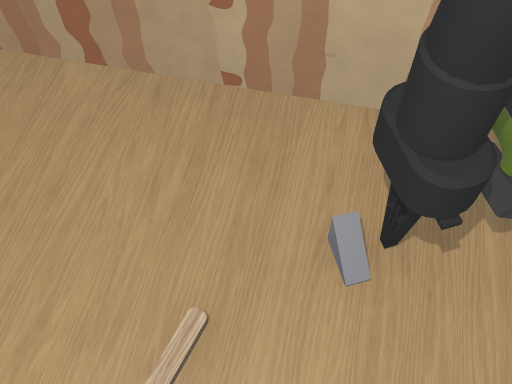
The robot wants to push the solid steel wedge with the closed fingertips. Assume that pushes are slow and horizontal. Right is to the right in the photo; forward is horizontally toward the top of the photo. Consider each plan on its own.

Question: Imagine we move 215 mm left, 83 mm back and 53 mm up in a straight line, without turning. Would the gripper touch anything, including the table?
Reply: Yes

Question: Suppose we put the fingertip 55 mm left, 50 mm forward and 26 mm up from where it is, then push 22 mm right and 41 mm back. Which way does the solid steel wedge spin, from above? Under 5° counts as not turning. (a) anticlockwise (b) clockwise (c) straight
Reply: b

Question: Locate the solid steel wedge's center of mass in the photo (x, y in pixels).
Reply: (347, 245)

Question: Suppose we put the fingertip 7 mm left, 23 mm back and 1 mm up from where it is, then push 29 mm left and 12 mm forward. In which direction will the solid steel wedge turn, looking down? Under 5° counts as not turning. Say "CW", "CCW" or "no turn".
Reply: CW

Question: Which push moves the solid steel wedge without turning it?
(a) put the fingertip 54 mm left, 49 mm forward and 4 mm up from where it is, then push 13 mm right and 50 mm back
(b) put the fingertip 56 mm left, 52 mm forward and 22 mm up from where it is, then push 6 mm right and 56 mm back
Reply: (a)
